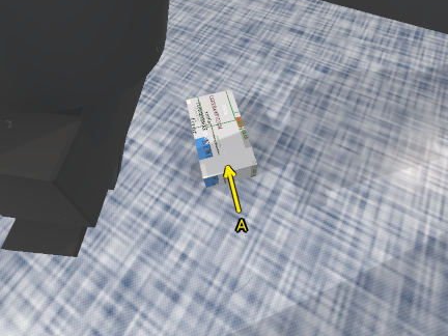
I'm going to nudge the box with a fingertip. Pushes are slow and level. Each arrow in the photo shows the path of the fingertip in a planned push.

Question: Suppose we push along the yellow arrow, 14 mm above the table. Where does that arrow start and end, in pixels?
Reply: From [238, 210] to [227, 167]

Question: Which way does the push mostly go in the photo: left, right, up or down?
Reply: up

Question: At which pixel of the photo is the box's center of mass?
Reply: [219, 136]

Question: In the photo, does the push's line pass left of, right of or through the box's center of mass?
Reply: Through it

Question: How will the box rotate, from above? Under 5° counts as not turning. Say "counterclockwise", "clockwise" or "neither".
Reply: neither
